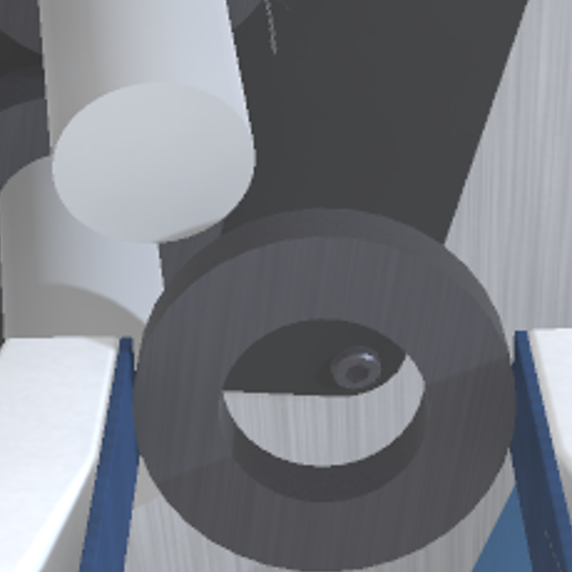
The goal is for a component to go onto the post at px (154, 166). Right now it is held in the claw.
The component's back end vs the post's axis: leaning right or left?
Left

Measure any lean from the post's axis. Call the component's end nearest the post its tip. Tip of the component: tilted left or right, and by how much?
Right by 6°

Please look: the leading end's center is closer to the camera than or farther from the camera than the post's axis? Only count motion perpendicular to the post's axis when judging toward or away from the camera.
Farther

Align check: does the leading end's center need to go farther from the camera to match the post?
No

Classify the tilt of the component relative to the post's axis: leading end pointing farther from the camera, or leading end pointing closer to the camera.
Farther

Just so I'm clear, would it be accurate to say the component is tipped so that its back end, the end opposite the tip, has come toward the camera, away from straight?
Yes

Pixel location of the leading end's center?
(323, 378)

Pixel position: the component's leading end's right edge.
(508, 355)

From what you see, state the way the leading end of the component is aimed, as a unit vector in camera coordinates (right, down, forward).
[0.02, -0.51, 0.86]

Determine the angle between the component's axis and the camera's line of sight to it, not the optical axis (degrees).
28 degrees

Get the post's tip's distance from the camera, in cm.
13.7 cm

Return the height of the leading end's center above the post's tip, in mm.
7.1 mm

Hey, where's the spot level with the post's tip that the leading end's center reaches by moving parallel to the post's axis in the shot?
(309, 314)

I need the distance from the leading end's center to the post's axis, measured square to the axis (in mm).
19.7 mm
